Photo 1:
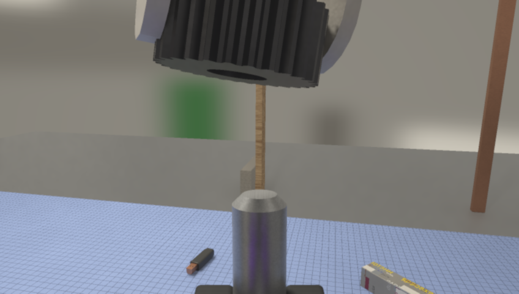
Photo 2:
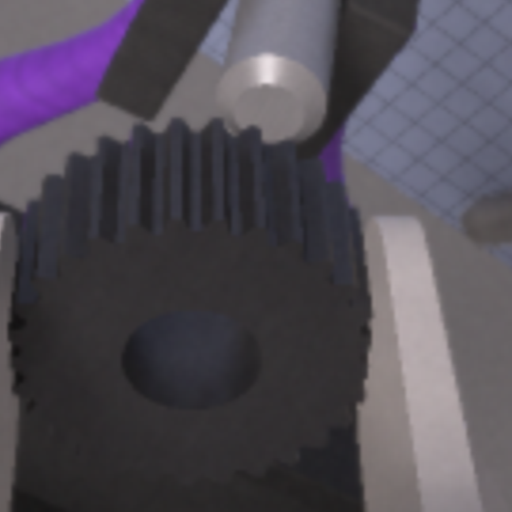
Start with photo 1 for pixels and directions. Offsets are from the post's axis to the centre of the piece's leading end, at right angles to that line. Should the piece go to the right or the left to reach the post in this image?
The right
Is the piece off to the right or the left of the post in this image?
The left
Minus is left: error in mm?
-4.1 mm
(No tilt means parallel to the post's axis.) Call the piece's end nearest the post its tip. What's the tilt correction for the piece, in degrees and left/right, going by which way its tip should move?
8° right
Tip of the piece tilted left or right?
Left
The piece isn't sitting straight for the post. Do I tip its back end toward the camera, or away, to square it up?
Toward
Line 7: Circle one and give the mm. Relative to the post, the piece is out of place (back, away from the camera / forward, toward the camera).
Forward, toward the camera, 1.0 mm
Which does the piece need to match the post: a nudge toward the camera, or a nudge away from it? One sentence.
It needs a nudge away from the camera.
